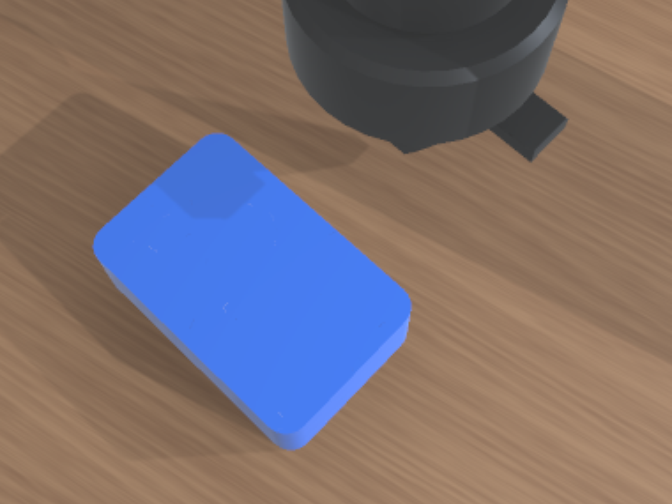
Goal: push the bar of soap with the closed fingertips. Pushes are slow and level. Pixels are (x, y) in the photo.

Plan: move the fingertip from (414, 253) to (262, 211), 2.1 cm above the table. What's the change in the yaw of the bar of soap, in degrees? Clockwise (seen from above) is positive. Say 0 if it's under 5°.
-10
